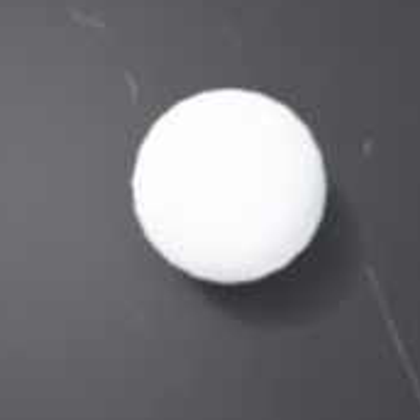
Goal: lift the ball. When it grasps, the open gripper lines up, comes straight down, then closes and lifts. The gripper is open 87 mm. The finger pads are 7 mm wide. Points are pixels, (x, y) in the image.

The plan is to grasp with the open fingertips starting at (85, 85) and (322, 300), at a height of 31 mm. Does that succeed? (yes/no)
yes
